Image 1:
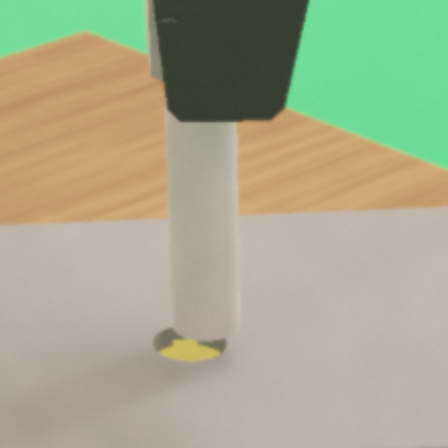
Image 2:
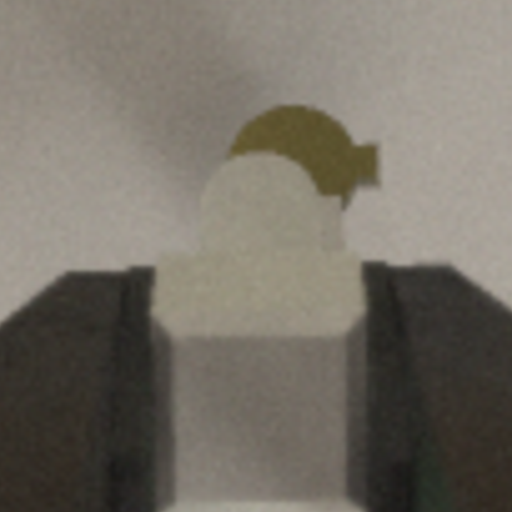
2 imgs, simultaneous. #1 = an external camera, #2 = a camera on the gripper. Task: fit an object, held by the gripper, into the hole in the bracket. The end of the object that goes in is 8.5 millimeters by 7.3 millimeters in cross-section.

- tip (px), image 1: (206, 324)
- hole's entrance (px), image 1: (189, 342)
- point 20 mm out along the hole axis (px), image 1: (190, 178)
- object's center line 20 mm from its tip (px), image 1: (201, 157)
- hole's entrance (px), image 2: (293, 170)
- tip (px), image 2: (260, 211)
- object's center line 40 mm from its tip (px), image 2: (260, 393)
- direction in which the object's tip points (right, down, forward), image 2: [-0.01, -0.26, 0.97]
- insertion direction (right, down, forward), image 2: [-0.02, -0.29, 0.96]
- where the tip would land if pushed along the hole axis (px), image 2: (260, 197)
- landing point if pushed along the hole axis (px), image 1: (206, 351)

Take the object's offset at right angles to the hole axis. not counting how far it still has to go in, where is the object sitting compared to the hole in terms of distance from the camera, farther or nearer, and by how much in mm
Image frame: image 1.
nearer, 2 mm

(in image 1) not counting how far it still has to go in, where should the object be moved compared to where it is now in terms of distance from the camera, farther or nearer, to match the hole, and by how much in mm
farther, 2 mm

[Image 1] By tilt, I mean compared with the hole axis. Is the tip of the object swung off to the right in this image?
Yes.

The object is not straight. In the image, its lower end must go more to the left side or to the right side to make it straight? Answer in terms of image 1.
left

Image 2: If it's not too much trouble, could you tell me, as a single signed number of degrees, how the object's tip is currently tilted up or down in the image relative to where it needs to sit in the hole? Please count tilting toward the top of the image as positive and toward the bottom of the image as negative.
-2°

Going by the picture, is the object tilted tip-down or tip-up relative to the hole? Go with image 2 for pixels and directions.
tip-down
